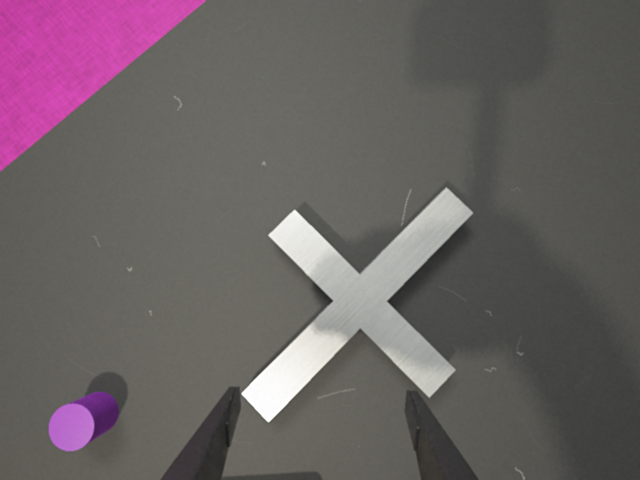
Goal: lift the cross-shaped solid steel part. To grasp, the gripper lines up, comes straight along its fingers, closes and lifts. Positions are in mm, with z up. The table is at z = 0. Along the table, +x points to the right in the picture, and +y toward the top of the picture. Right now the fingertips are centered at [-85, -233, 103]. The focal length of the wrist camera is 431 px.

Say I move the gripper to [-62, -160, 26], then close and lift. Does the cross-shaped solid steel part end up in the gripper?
No.

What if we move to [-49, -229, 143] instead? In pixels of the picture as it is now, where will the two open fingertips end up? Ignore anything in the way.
[340, 417] and [560, 422]

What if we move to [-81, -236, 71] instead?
[262, 388] and [400, 391]

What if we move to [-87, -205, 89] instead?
[244, 320] and [392, 323]
